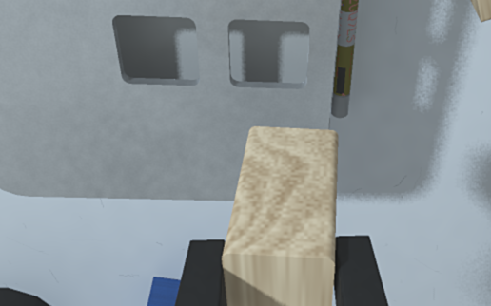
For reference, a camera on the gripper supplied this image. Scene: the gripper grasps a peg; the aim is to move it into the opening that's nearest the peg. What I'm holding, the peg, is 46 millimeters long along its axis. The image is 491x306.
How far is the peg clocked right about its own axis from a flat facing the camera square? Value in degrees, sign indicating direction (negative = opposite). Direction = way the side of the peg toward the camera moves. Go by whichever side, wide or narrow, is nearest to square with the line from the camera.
-5

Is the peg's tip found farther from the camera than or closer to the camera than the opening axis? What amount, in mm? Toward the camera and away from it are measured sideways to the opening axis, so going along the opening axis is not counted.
farther, 7.4 mm

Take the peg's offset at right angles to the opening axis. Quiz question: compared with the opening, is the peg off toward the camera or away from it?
Away from it

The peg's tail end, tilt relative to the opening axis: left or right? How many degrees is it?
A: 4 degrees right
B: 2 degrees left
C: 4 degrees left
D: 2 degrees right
C

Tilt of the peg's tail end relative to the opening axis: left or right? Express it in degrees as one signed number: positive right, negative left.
-4

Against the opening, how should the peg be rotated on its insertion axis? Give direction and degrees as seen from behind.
Clockwise 2°

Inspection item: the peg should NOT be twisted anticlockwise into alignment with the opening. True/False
True
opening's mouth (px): (268, 55)
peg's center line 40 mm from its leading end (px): (281, 271)
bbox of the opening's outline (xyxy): [227, 19, 310, 89]
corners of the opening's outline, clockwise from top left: (227, 19), (310, 22), (306, 89), (230, 86)
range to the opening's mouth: 20.9 cm
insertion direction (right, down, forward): [-0.02, -0.63, 0.77]
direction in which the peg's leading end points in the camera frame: [0.05, -0.62, 0.78]

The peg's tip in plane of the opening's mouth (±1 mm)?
no
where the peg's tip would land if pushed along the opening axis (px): (293, 74)
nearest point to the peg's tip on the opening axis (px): (263, 141)
